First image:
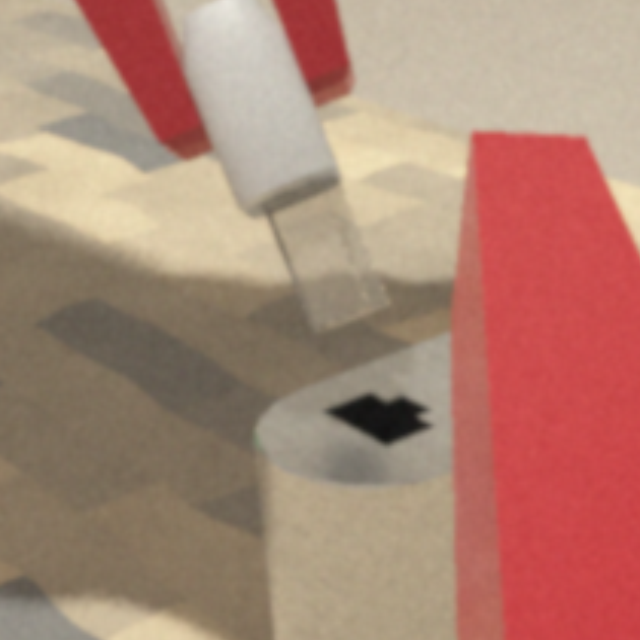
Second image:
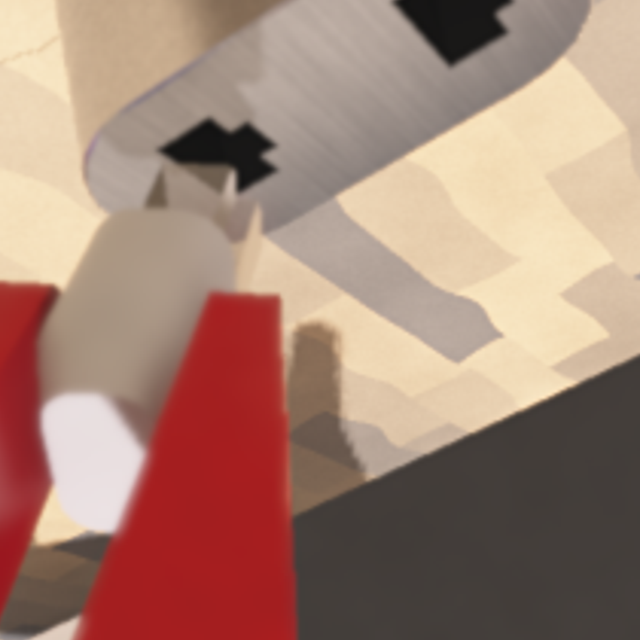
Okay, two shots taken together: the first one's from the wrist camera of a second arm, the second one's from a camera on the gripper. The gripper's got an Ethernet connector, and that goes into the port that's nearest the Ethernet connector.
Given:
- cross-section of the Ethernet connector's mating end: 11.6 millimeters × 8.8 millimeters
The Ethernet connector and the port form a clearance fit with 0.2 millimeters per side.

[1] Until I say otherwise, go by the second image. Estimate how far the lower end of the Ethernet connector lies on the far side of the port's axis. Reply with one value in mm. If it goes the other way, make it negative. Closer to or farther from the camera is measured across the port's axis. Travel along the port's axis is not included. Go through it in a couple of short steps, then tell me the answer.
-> The second image: tip at (204, 220), port at (219, 160)
The first image: tip at (343, 321), port at (377, 418)
Let g be the gap along the axis, d the offset away from the second image's camera, and s the offset to the right in the second image
s ≈ -2.7 mm
In the second image it looks 5.2 mm out along the axis: 0.78 g + 0.63 d + 0.01 s = 5.2
In the first image it looks 11.0 mm out along the axis: 0.89 g - 0.45 d + 0.04 s = 11.0
Solving: g = 10.3 mm, d = -4.4 mm
So: -4.4
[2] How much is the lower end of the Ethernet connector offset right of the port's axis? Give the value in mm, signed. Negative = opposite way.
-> -2.7
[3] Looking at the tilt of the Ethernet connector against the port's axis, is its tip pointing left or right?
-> right
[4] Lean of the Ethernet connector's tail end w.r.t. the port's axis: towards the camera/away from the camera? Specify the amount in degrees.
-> towards, 28°
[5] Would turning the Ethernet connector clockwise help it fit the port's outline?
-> No.
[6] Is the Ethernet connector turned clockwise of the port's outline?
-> Yes.
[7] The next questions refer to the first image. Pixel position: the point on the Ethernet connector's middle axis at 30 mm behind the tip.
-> (243, 72)
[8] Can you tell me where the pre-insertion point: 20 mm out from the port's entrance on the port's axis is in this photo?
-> (366, 252)
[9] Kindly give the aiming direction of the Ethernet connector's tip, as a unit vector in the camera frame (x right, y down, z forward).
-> [0.37, 0.93, -0.03]
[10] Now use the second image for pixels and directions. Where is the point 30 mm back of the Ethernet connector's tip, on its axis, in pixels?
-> (130, 406)
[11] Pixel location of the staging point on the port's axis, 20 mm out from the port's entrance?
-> (255, 323)
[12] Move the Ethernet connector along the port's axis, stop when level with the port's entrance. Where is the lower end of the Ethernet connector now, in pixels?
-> (186, 136)
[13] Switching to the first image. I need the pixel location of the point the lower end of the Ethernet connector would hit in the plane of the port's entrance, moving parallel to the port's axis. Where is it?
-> (349, 403)
